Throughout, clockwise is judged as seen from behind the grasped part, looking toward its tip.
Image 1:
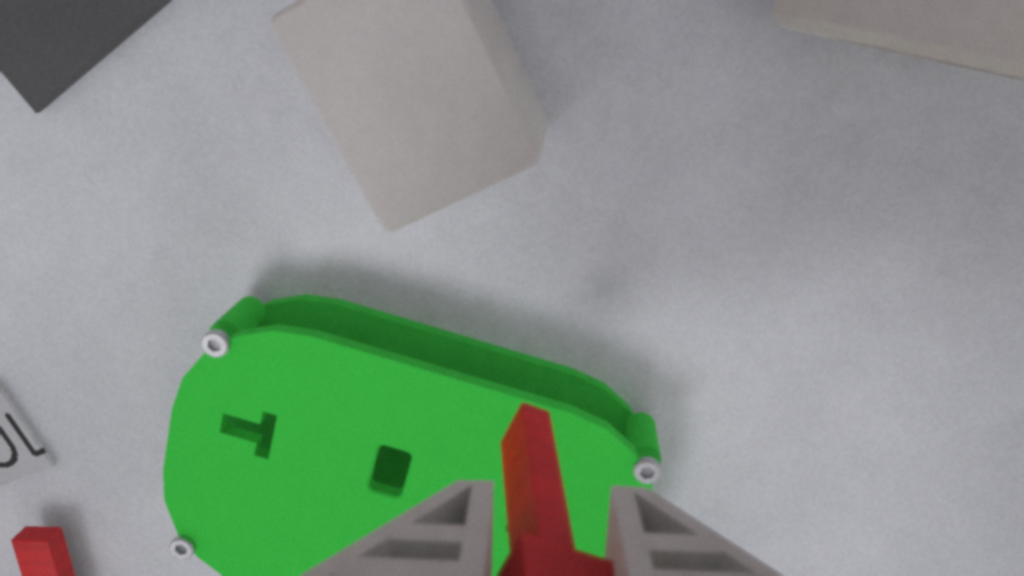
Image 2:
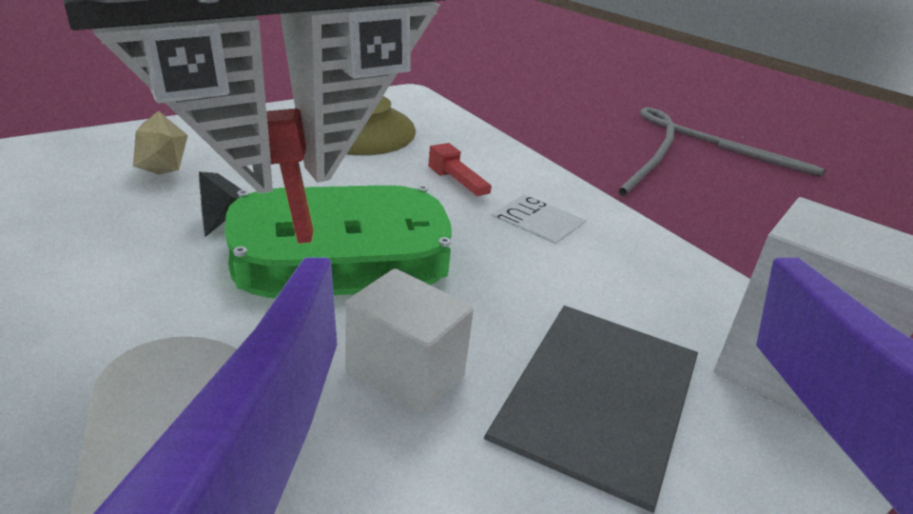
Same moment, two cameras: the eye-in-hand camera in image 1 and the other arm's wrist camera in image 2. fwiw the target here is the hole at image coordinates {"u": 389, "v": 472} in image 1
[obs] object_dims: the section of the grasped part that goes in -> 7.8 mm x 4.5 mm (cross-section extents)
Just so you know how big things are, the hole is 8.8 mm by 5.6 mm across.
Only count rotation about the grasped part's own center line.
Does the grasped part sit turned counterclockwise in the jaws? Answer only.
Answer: No
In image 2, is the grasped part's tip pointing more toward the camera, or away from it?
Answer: Away
